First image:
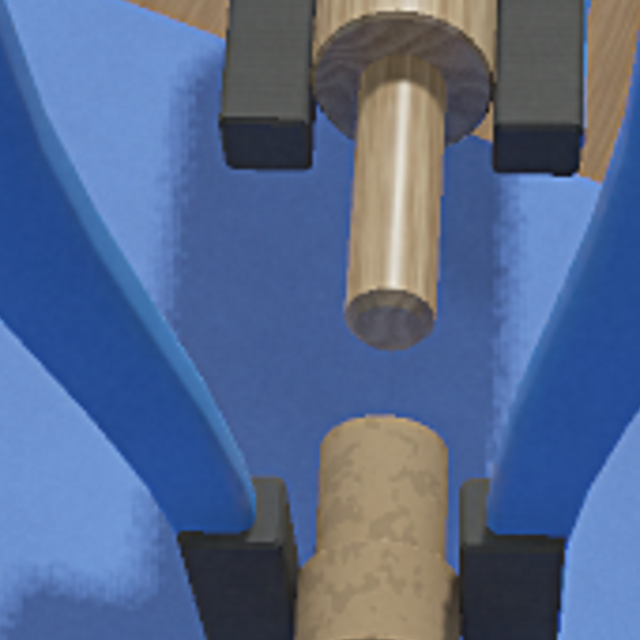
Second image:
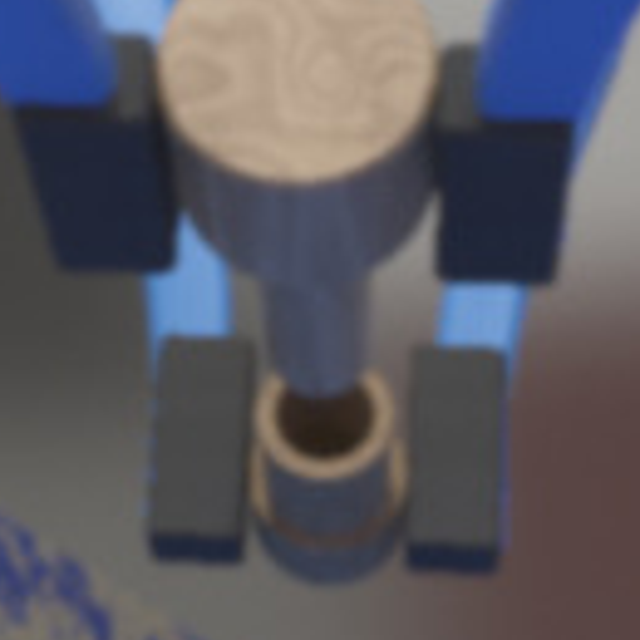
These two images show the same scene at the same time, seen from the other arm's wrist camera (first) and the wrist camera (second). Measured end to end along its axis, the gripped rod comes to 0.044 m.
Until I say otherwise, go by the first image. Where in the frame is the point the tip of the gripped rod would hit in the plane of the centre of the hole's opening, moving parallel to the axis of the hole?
(384, 463)

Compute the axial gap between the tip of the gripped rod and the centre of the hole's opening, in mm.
15.5 mm

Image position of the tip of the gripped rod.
(389, 328)

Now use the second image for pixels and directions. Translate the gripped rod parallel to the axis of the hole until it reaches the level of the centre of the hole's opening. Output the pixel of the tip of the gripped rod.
(324, 428)

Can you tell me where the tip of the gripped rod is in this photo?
(320, 352)

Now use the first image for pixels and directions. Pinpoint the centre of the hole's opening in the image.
(384, 455)

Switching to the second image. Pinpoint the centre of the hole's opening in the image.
(324, 414)

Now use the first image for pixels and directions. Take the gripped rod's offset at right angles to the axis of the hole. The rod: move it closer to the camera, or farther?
Closer

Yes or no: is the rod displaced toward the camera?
No

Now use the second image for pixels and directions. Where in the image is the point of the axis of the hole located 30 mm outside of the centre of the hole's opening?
(317, 256)

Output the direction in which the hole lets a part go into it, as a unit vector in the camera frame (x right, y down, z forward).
[-0.02, 0.28, 0.96]

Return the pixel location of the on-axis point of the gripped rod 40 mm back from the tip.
(300, 95)

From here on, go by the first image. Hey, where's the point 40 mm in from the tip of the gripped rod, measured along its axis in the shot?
(406, 11)

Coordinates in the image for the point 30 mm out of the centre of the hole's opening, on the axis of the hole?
(393, 199)
